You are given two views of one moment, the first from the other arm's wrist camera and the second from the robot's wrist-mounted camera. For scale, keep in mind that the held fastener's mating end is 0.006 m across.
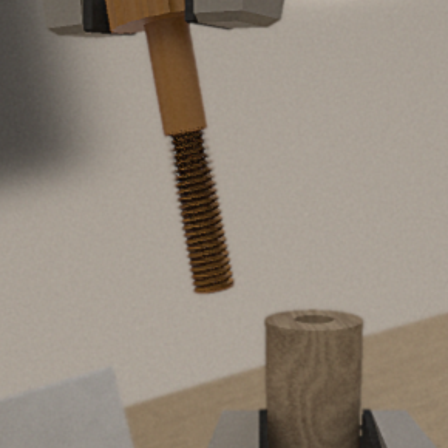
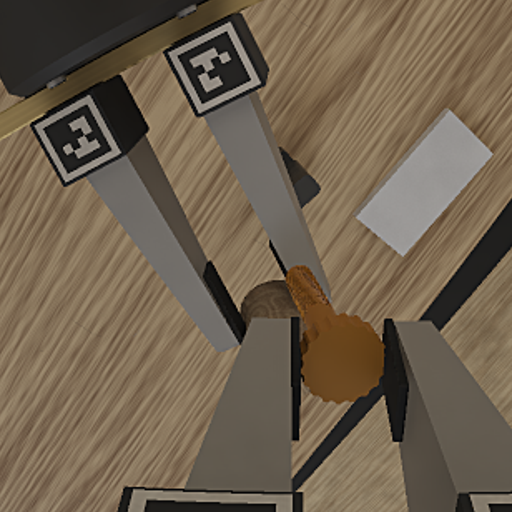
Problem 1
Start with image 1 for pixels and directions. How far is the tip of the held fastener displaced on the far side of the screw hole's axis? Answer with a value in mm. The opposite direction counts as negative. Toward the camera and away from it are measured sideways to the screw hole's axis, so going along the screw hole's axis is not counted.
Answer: -26.5
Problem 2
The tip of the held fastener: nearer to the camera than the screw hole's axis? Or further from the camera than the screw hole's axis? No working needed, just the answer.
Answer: nearer
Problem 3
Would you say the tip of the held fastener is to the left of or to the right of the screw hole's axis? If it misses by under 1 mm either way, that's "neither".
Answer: left
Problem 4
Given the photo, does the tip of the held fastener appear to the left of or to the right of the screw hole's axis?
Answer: left
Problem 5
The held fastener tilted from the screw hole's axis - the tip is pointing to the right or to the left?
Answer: right
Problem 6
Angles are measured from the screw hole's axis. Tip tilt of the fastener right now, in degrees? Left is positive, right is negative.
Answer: -8°
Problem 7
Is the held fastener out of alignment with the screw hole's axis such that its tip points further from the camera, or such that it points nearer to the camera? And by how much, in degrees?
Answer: 4° further
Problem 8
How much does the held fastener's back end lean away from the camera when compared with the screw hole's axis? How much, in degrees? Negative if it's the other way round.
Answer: -4
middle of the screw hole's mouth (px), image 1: (314, 319)
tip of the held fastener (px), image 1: (214, 288)
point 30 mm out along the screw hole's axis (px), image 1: (314, 145)
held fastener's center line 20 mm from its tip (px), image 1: (187, 143)
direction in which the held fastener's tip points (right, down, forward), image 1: [0.16, 0.91, 0.39]
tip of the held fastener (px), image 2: (298, 277)
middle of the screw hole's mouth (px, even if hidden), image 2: (283, 372)
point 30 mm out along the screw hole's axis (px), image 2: (292, 453)
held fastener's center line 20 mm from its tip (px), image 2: (318, 314)
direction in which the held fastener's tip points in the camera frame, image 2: [-0.16, -0.38, 0.91]
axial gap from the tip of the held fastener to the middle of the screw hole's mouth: 10.2 mm
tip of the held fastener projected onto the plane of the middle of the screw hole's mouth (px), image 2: (295, 256)
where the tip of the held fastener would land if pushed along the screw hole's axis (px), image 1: (216, 360)
